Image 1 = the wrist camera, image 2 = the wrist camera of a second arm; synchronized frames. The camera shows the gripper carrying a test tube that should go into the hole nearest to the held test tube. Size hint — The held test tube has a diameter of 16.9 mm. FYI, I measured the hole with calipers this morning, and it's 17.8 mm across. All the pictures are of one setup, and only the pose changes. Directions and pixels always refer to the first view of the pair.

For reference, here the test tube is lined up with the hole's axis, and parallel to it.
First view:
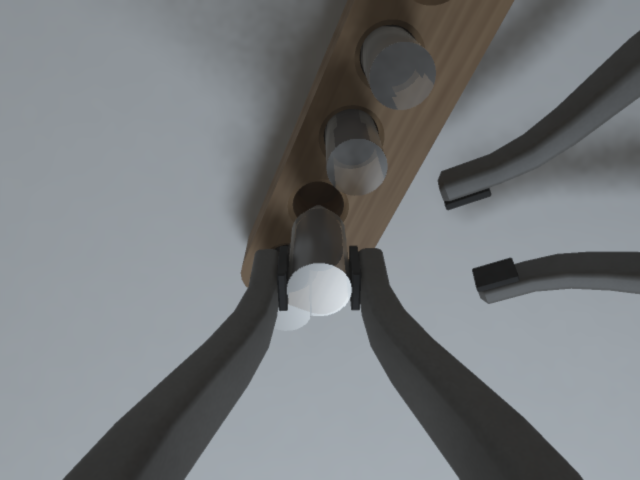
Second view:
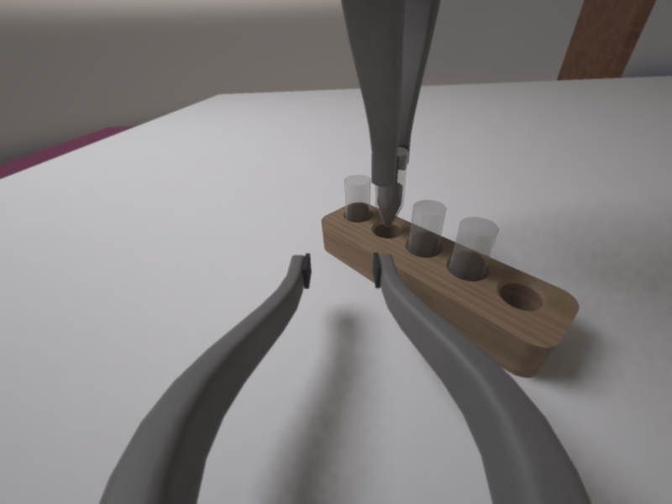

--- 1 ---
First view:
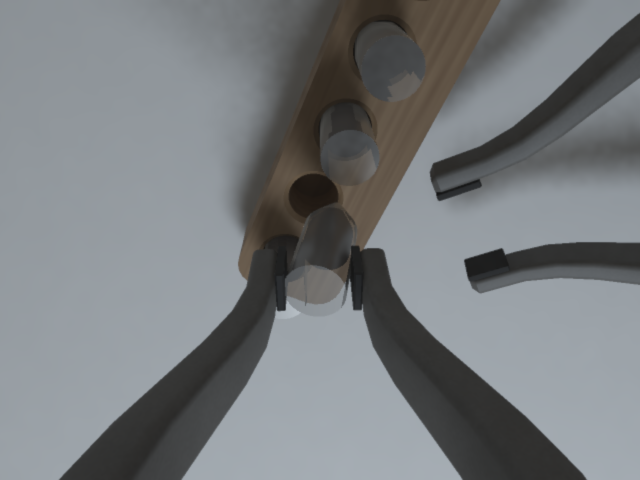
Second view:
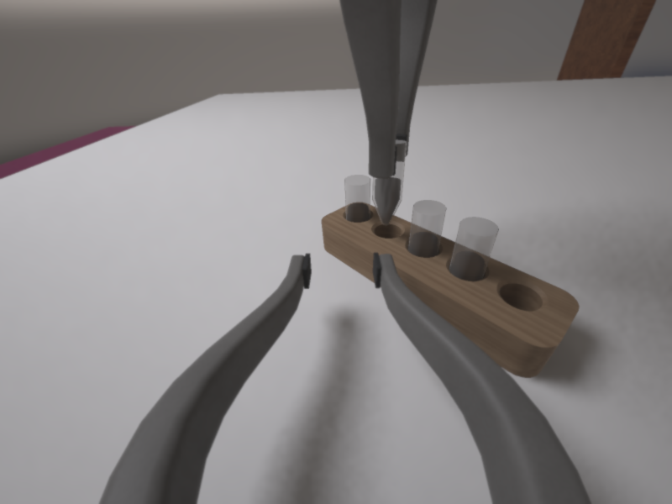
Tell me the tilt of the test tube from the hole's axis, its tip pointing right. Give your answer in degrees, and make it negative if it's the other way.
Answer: 9
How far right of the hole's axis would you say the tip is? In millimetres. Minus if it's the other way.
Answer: 7.9
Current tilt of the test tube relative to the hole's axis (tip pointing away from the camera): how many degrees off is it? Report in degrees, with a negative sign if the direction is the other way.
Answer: -2

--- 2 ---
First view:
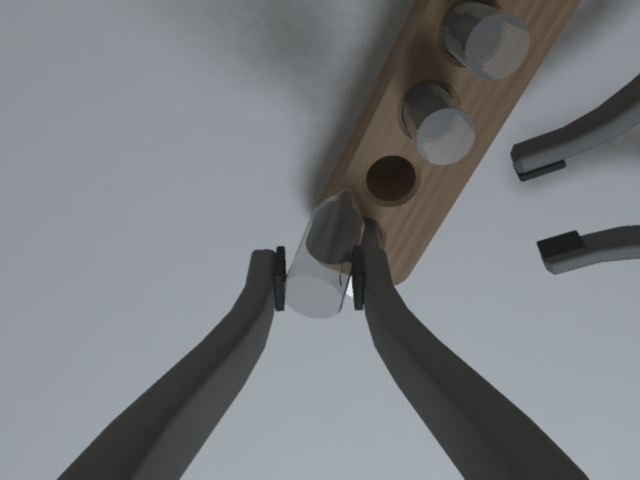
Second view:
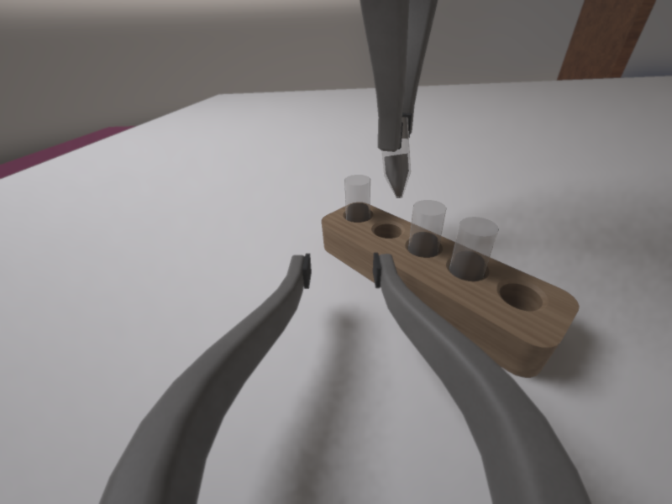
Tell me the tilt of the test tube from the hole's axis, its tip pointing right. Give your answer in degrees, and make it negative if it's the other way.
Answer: 17
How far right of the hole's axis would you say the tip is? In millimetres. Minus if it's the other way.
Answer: -15.6
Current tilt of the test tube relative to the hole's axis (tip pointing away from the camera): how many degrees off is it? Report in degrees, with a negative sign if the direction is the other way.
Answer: -9

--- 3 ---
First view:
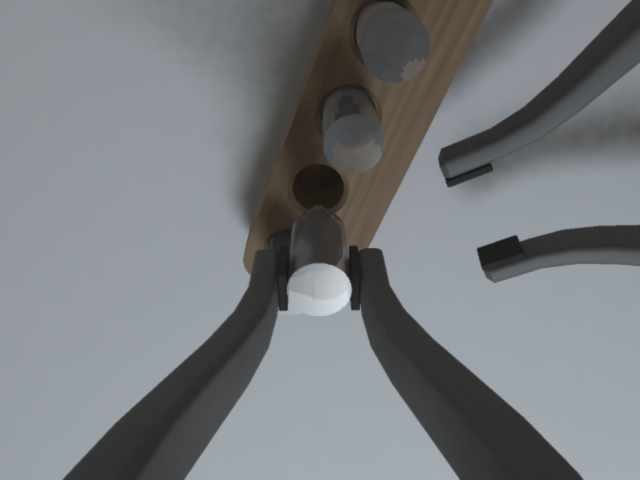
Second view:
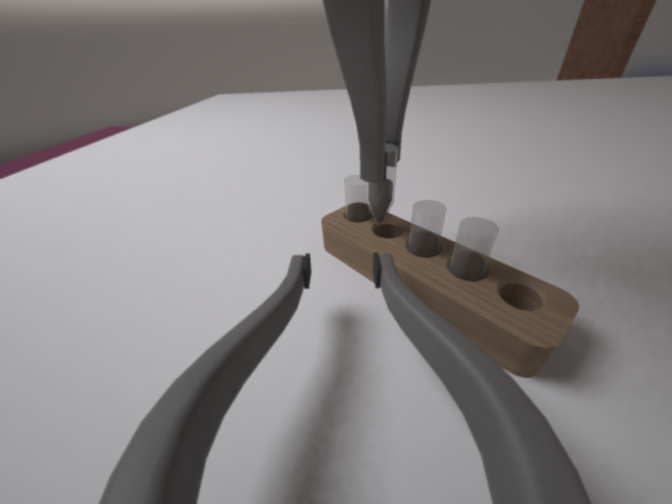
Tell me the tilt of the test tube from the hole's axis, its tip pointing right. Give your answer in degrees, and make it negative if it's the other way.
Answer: 0
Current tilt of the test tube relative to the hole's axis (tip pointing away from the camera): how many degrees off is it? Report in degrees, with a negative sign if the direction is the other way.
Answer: 0

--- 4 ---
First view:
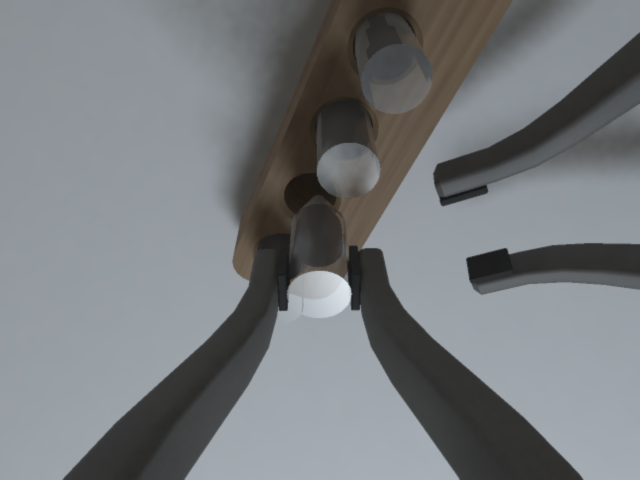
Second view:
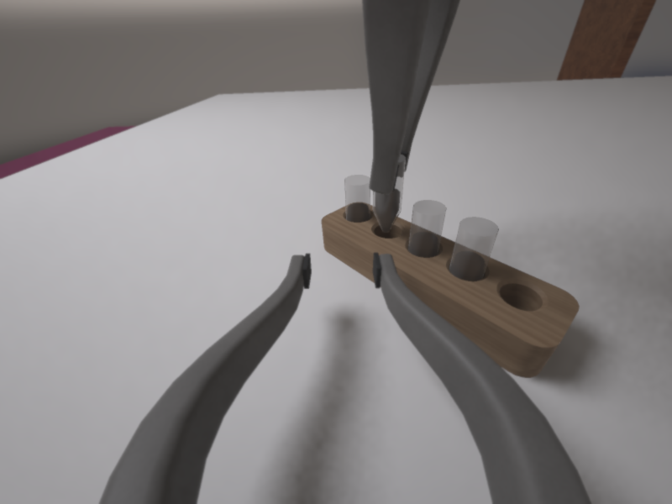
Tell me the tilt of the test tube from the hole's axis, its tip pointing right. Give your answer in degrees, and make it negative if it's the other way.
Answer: 0
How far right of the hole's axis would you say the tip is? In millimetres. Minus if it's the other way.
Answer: 2.7
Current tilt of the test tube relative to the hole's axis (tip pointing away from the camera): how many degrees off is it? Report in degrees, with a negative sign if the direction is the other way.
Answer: 0

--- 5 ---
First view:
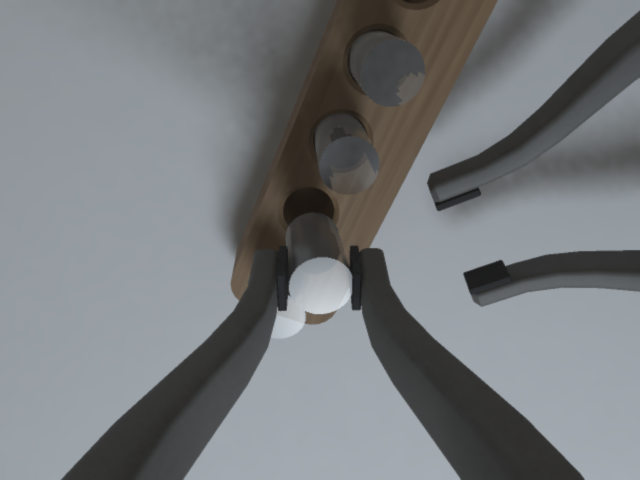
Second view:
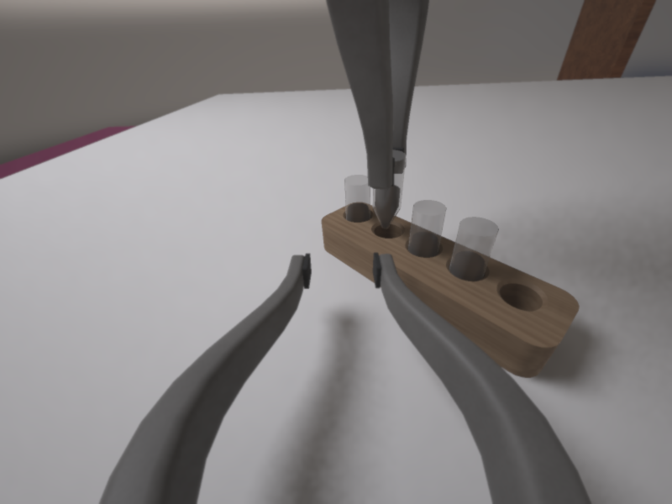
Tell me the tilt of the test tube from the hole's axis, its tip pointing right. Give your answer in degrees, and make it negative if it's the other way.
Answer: -2
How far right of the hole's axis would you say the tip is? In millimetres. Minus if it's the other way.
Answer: -0.2
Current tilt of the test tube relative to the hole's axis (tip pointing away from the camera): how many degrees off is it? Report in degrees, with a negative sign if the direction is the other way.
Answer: 1
